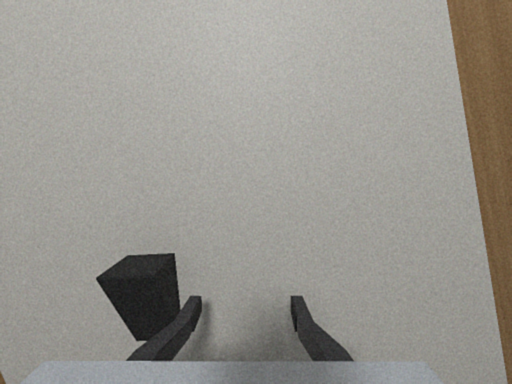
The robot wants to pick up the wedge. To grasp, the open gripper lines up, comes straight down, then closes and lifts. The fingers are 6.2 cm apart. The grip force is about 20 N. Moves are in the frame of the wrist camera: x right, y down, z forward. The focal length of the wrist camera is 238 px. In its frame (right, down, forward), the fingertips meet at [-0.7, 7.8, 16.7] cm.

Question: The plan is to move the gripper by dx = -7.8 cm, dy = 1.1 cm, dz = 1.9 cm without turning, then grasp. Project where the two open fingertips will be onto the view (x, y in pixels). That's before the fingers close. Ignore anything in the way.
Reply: [107, 306] and [186, 306]

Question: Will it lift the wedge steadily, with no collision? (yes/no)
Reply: yes
